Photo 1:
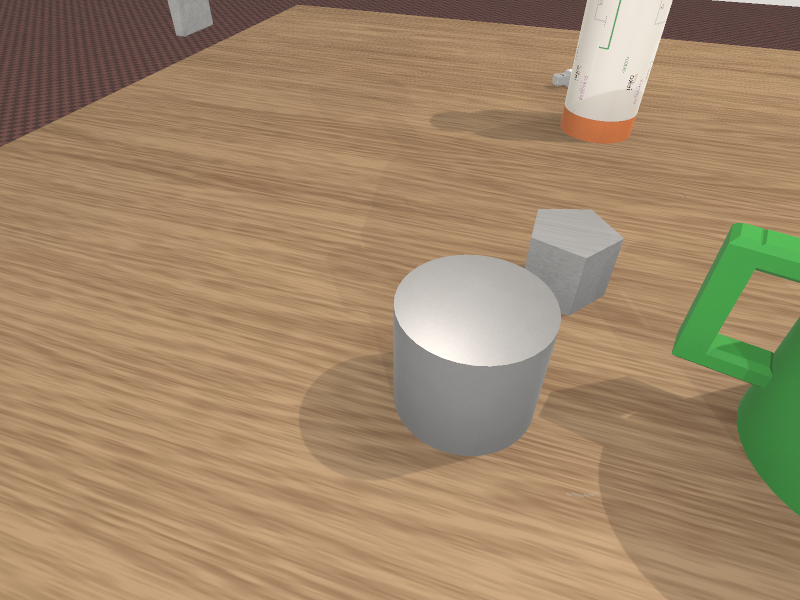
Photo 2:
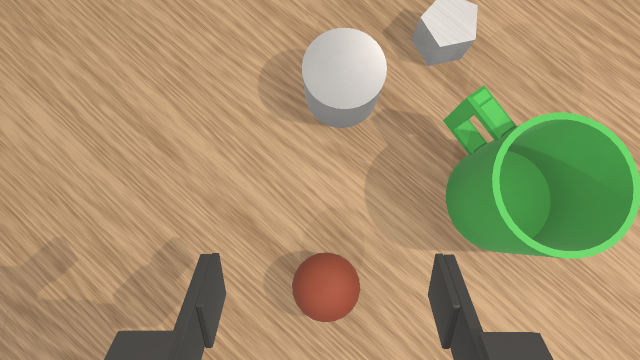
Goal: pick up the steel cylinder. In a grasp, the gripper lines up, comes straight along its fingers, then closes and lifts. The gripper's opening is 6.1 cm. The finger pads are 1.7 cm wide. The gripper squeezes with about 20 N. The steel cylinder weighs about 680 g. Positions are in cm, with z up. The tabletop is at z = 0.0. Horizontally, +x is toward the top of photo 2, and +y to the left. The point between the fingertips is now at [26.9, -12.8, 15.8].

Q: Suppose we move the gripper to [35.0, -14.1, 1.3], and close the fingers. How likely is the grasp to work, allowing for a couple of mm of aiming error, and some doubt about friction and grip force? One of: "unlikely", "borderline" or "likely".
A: unlikely

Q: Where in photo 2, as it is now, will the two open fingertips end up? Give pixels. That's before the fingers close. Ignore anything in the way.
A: [298, 127] and [391, 127]

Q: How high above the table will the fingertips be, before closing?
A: 1.3 cm

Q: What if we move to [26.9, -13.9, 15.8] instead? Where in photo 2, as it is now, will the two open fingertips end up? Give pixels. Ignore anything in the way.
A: [260, 273] and [468, 274]

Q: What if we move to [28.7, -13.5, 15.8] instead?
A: [246, 211] and [450, 211]

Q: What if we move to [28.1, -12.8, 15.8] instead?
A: [224, 232] and [429, 232]

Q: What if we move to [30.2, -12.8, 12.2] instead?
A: [247, 178] and [405, 178]
